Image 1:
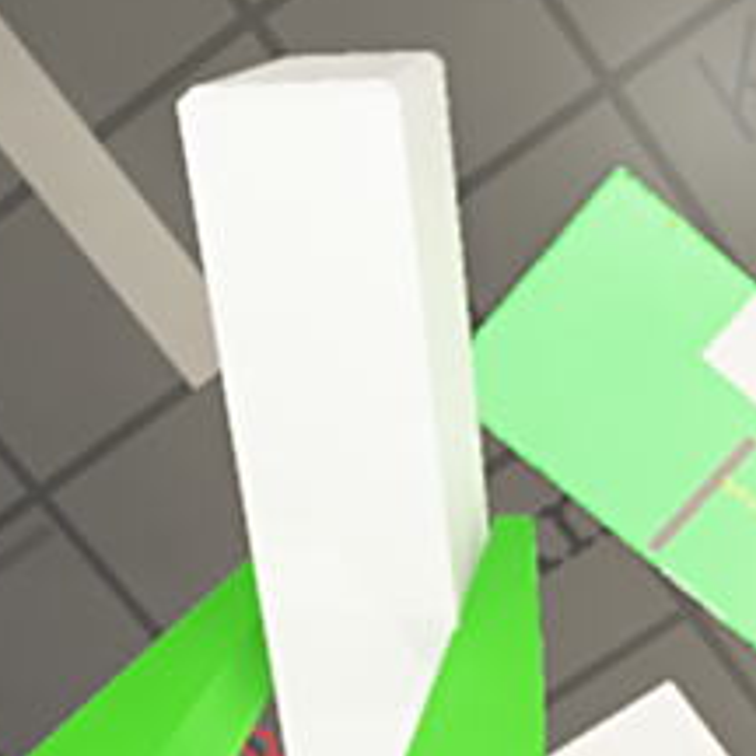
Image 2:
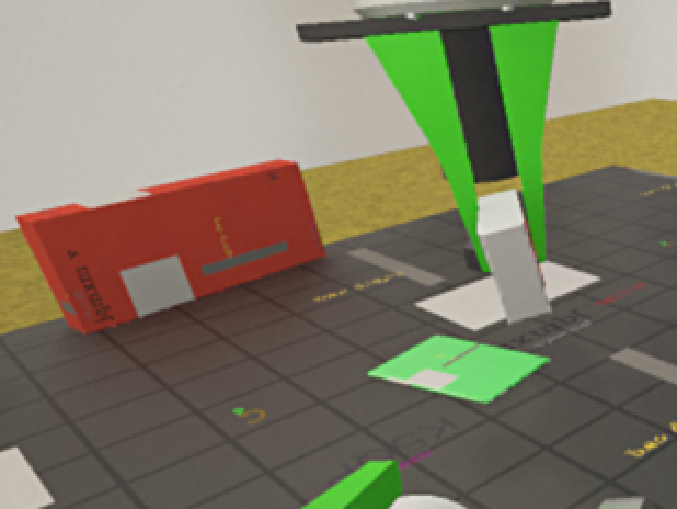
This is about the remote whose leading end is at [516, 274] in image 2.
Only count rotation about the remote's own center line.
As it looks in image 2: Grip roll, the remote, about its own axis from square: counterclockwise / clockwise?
Counterclockwise
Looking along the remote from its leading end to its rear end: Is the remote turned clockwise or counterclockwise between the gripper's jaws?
Counterclockwise
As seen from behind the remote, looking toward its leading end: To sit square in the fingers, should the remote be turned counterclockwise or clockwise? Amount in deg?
Counterclockwise, 6°
